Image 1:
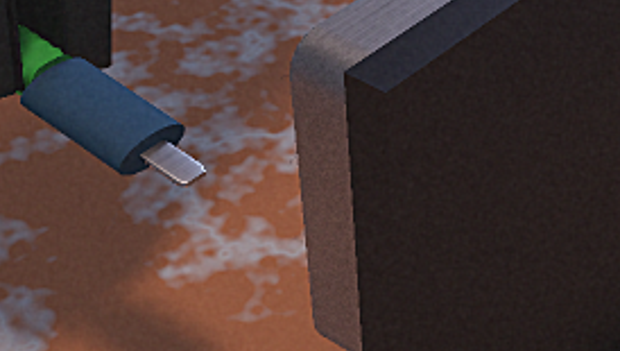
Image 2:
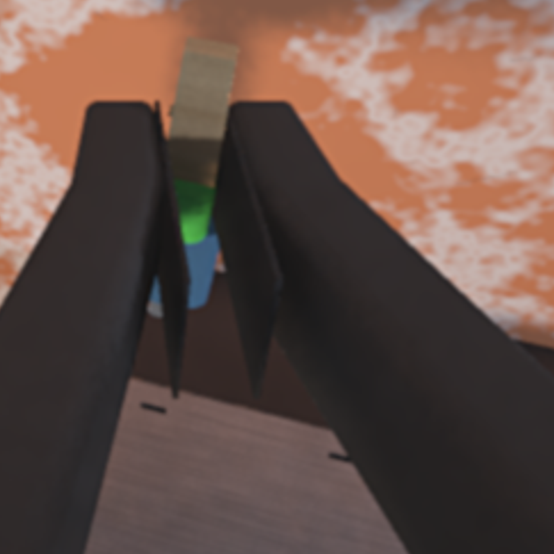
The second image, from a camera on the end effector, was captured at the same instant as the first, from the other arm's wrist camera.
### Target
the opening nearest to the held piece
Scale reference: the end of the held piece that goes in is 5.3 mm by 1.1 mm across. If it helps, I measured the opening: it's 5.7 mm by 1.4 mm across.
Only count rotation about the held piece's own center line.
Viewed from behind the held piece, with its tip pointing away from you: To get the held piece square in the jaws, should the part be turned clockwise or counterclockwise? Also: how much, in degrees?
Counterclockwise, 16°

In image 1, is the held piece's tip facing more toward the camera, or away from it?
Toward
